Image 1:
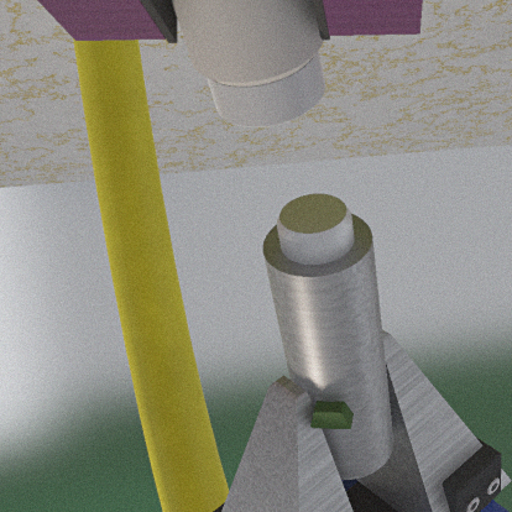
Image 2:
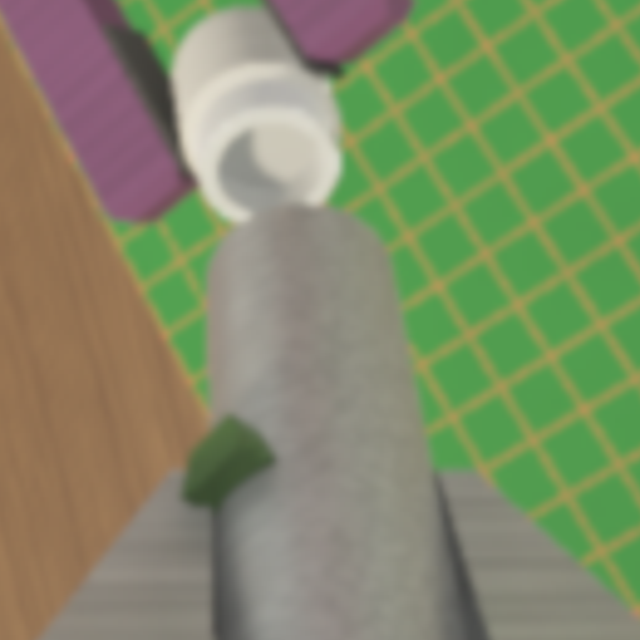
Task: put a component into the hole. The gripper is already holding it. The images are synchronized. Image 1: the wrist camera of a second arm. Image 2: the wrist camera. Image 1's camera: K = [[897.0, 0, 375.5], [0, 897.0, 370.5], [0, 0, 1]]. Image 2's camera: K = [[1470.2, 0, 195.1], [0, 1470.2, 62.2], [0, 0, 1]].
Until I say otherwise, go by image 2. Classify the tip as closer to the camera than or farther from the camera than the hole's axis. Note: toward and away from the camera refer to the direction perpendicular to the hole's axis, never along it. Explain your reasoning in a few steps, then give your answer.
Image 2: tip at (296, 247), hole at (270, 169)
Image 1: tip at (313, 213), hole at (271, 96)
Let g be the gap along the axis, d the offset away from image 2's camera, and s the offset to the right in image 2
s ≈ 0.8 mm
In image 2 it looks 9.3 mm out along the axis: 0.55 g + 0.84 d = 9.3
In image 1 it looks 21.1 mm out along the axis: 0.86 g - 0.48 d - 0.17 s = 21.1
Solving: g = 22.6 mm, d = -3.7 mm
Answer: Closer

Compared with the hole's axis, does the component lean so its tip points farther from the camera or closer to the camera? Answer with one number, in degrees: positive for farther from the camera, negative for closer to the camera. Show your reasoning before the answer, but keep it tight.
Tip at (296, 247)
50 mm back along its center line: (332, 595)
If it were straight, that would be at (384, 593)
The difference has a component of 8.8 px closer to the camera
At about 8.34 px/mm, that's 8.8 / 8.34 = 1.1 mm
Its rear end leans asin(1.1 / 50) = 1° that way, so its tip points farther from the camera
Answer: 1

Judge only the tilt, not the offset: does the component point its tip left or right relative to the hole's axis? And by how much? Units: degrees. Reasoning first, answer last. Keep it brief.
Tip at (296, 247)
50 mm back along its center line: (332, 595)
If it were straight, that would be at (384, 593)
The difference has a component of 50.6 px left
At about 11.94 px/mm, that's 50.6 / 11.94 = 4.2 mm
Its rear end leans asin(4.2 / 50) = 5° that way, so its tip points right
Answer: Right, 5°
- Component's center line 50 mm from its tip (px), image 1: (342, 401)
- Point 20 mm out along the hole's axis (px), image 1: (296, 193)
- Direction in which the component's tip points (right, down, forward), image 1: [-0.08, -0.70, -0.71]
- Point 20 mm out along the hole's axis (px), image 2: (293, 261)
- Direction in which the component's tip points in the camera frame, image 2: [0.00, -0.47, 0.88]
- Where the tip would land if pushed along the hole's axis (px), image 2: (270, 144)
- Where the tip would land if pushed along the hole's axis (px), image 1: (285, 103)
